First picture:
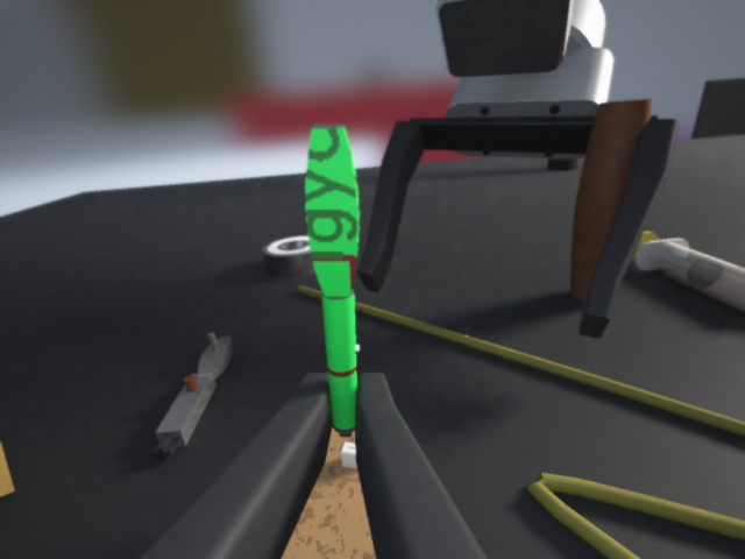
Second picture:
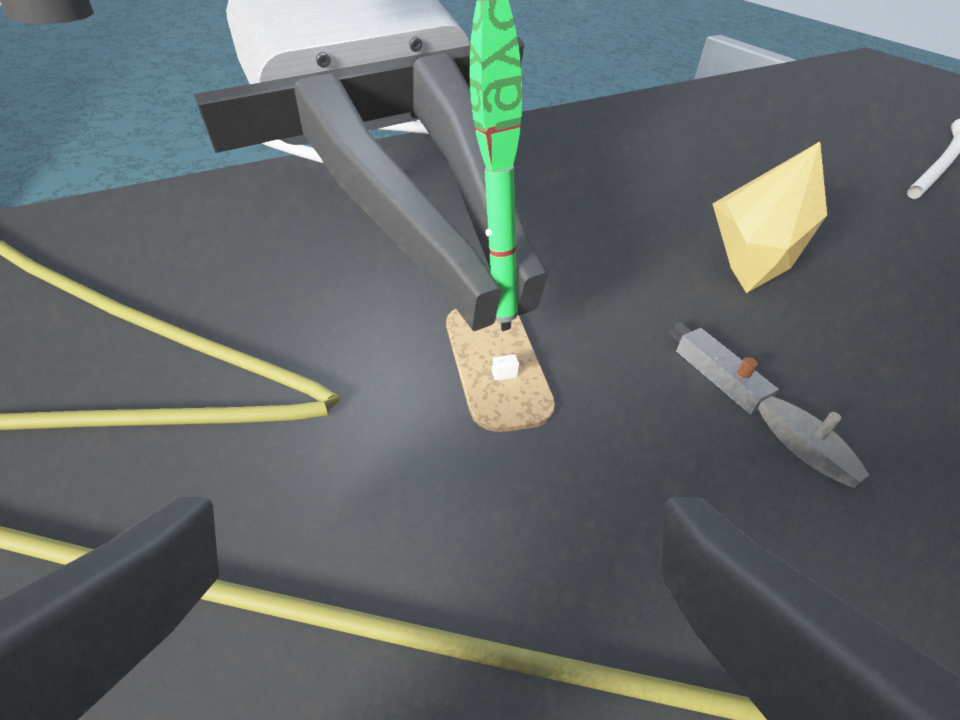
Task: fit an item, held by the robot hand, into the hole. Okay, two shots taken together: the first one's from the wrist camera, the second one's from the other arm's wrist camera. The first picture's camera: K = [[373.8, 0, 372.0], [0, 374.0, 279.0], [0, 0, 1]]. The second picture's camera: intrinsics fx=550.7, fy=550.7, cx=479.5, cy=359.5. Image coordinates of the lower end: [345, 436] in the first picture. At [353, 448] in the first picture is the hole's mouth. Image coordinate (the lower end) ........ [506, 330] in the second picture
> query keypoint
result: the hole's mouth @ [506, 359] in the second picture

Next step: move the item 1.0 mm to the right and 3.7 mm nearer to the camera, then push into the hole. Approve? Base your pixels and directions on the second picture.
Not yet. Tilt the item's back end 7.1 degrees to the right and 3.3 degrees nearer to the camera, pivoting on its lower end. Roll it 14.2 degrees clockwise, as seen from its back end. Then make that move, and guide it straight in.
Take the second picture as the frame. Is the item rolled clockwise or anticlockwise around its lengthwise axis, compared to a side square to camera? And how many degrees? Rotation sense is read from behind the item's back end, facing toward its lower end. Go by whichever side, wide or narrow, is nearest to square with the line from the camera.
Can't tell exactly from this view: somewhere between 15.0 degrees anticlockwise and 44.0 degrees anticlockwise. A closer look or another angle would help.
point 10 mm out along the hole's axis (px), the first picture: [350, 423]
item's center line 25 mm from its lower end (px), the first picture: [342, 373]
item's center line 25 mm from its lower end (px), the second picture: [503, 257]
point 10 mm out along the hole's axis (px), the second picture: [509, 335]
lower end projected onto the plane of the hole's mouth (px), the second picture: [503, 351]
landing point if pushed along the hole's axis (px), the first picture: [348, 458]
